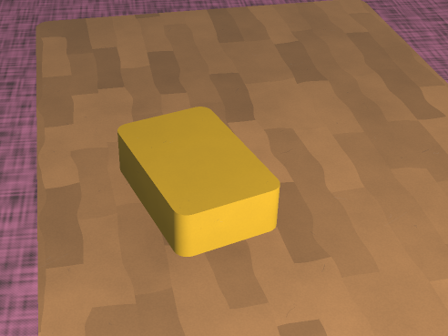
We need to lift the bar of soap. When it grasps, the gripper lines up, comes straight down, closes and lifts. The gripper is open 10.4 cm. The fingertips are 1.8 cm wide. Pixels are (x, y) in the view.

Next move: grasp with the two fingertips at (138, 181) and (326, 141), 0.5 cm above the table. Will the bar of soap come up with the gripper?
No.
